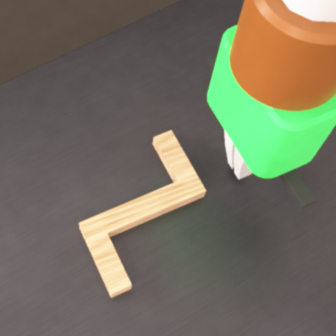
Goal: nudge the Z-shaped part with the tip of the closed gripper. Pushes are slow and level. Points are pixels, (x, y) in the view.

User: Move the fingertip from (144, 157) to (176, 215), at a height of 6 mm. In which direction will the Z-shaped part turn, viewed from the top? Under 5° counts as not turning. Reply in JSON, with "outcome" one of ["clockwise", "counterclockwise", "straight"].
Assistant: {"outcome": "clockwise"}
